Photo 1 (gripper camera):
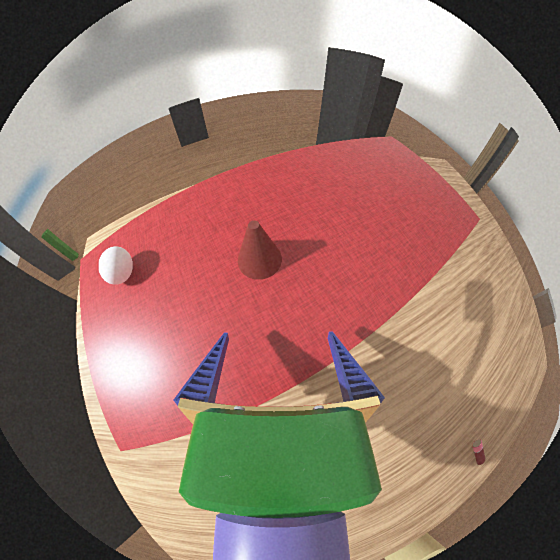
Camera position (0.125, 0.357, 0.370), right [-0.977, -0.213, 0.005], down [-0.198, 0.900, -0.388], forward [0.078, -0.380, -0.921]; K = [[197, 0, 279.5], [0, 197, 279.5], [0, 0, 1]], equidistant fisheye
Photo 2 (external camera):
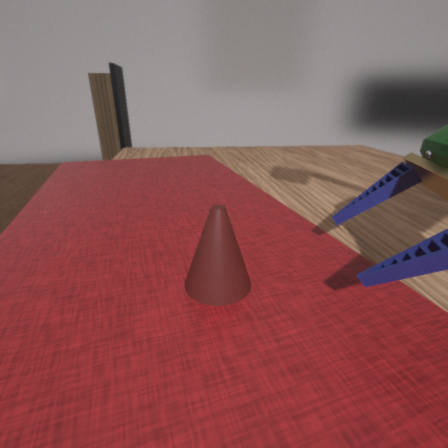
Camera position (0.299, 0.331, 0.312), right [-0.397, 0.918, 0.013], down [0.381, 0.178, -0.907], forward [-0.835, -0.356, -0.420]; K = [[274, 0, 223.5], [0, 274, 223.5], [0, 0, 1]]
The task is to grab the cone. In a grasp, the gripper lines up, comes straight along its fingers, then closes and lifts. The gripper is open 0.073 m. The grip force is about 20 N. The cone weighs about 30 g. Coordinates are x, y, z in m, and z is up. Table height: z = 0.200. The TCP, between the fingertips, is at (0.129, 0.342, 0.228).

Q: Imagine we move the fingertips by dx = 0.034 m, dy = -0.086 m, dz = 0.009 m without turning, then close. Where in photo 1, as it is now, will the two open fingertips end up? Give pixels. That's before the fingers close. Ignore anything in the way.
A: (220, 227) and (303, 225)

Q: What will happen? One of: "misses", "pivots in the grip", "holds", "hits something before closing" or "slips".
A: holds

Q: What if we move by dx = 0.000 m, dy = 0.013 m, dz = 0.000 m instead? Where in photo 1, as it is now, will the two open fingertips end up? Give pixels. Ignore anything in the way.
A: (223, 352) and (325, 352)

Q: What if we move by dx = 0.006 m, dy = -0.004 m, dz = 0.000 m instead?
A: (223, 328) and (322, 327)

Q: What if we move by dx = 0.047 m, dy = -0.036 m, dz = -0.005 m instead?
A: (191, 281) and (276, 280)

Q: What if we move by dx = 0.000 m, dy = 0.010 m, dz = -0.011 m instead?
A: (228, 349) and (322, 348)
